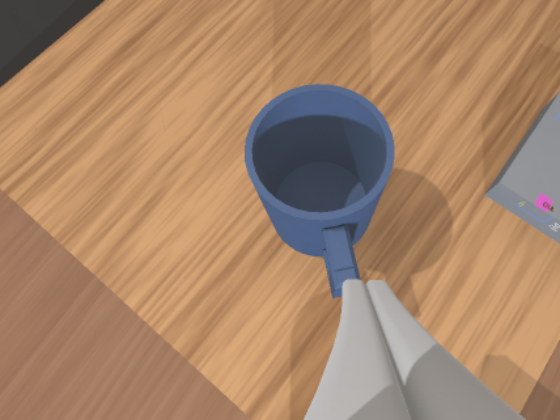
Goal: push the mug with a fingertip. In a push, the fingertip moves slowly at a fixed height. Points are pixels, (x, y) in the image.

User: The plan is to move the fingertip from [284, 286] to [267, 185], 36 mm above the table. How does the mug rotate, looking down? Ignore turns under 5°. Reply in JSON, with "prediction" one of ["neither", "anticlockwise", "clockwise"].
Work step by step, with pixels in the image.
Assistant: In the image, it goes mostly up.
The center of mass is at [322, 196].
The push's line passes left of the center of mass.
Pushing up, left of the center of mass, turns it clockwise.
Answer: {"prediction": "clockwise"}
